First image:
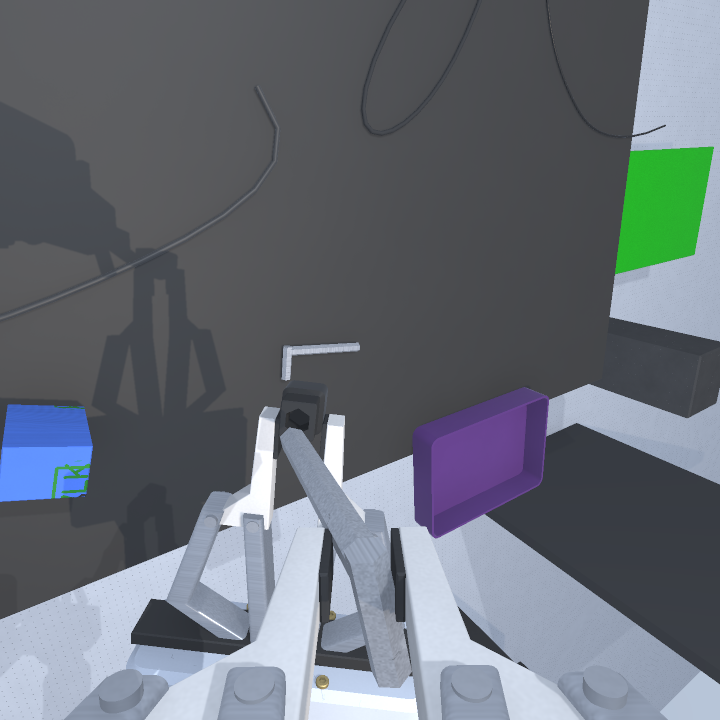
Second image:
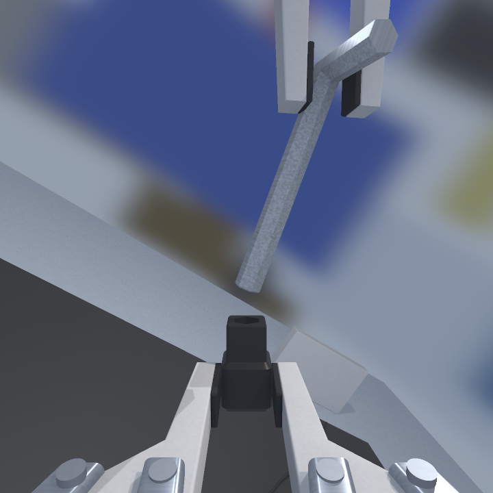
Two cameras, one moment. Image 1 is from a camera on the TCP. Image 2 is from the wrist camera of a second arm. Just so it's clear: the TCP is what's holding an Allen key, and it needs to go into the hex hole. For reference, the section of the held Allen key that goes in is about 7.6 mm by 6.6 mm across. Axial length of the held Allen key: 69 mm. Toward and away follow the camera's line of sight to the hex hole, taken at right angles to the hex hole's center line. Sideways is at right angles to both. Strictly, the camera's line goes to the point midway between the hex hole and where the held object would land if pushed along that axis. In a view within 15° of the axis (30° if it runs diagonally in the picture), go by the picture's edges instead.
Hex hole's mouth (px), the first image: (297, 421)
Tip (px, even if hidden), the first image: (291, 438)
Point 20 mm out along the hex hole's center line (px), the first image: (286, 443)
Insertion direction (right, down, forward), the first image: [0.02, -0.17, 0.98]
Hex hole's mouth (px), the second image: (246, 320)
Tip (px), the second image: (246, 288)
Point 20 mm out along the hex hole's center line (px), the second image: (246, 252)
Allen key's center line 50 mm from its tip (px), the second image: (309, 122)
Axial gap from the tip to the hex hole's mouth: 9.6 mm
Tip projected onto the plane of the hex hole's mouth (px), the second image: (246, 322)
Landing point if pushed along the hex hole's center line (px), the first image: (296, 428)
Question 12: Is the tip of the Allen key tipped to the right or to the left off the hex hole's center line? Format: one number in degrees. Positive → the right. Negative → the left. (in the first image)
-19.3
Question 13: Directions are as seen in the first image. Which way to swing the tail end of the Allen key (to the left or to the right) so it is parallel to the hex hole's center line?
Left
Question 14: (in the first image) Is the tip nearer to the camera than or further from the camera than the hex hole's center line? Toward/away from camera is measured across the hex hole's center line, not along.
Further
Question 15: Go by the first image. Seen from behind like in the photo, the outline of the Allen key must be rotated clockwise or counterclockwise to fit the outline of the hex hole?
clockwise
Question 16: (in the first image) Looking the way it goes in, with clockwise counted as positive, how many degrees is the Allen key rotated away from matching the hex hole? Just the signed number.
-18.3
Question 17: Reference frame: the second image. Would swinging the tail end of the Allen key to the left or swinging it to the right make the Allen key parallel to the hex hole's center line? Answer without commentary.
Left
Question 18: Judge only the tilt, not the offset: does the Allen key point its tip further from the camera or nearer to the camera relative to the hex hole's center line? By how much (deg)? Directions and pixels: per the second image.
Nearer, 0.3 deg
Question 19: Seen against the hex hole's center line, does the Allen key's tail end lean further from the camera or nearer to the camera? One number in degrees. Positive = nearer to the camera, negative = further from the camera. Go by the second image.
-0.3
